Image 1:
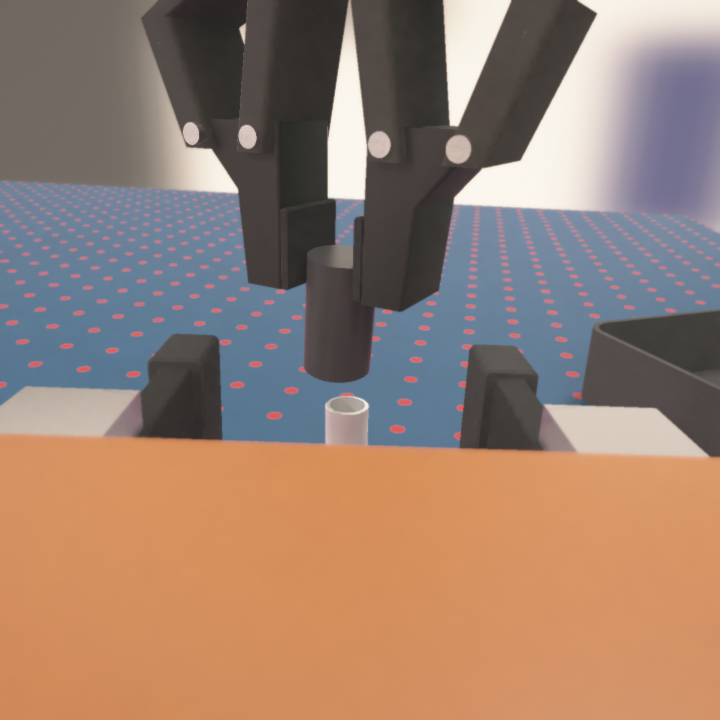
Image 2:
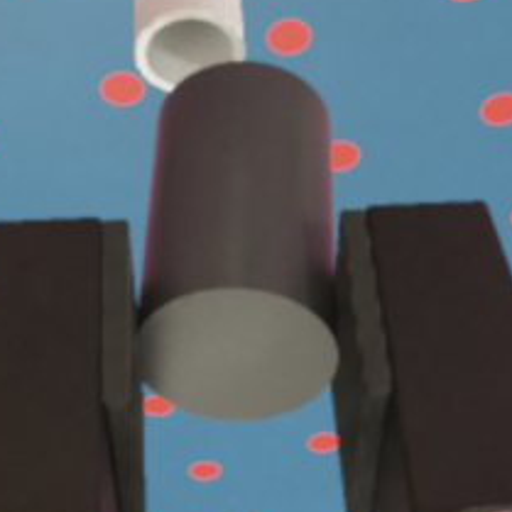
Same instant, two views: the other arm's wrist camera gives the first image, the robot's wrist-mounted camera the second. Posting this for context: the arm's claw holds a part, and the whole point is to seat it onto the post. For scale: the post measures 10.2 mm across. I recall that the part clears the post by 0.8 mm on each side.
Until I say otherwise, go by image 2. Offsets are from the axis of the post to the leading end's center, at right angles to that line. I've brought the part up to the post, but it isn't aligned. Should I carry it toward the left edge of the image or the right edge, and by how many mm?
The left edge, 5 mm
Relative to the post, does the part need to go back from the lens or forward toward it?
Forward toward the lens, 3 mm.
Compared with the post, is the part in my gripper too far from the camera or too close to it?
It's too far from the camera.
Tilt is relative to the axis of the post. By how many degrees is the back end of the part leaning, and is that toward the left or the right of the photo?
5°, toward the left.
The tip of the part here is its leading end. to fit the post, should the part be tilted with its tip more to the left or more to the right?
left
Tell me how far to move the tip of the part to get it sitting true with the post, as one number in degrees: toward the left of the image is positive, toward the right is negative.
5°
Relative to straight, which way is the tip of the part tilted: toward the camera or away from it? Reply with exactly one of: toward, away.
away
